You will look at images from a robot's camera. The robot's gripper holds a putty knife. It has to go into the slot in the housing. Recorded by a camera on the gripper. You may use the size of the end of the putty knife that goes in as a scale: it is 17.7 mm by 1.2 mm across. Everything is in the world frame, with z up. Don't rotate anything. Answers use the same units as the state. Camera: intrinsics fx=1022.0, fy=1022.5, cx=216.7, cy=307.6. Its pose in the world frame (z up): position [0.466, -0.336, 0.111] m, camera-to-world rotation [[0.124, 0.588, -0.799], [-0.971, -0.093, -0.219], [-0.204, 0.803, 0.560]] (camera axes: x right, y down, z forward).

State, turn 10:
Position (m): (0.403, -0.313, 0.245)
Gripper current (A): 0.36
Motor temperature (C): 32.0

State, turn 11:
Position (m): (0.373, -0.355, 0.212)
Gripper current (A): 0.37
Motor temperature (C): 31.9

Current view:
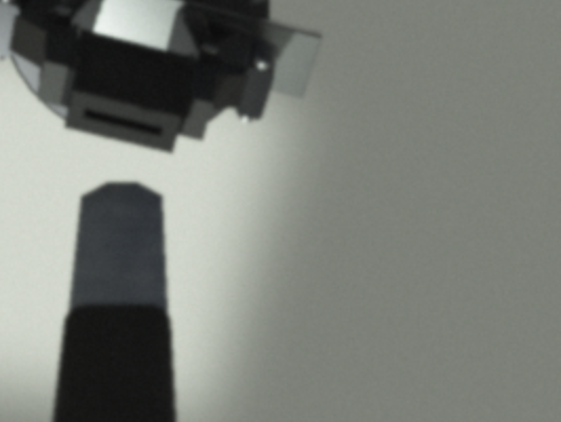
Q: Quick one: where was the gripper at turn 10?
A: (0.403, -0.313, 0.245)
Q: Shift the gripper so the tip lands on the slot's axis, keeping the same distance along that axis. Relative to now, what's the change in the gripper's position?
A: (-0.001, 0.002, -0.006)
